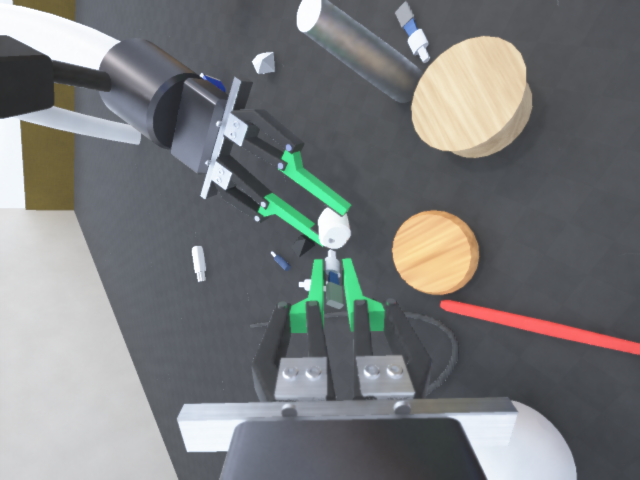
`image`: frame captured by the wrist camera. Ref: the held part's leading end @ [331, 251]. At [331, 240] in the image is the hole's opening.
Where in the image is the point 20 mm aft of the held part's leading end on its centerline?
[333, 271]
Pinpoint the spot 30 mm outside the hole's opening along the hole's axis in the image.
[335, 269]
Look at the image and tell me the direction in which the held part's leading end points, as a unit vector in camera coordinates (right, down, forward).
[0.00, -0.61, 0.79]
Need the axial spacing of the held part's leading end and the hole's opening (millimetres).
4.4 mm
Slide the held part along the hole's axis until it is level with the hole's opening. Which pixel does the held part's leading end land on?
[331, 248]
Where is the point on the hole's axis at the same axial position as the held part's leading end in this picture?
[332, 244]
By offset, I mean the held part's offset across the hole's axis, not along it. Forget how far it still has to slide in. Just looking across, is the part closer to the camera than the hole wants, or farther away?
farther away
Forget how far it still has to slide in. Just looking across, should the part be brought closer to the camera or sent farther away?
closer
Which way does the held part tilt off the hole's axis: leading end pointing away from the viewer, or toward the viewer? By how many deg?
Away, 1 degree
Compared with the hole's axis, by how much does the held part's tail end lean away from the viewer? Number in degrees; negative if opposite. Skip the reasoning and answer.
-1
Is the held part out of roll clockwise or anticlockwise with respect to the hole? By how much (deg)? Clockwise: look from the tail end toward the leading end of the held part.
Unclear from this view: somewhere between 26 degrees clockwise and 17 degrees anticlockwise. I'd look again from closer, or from another side.
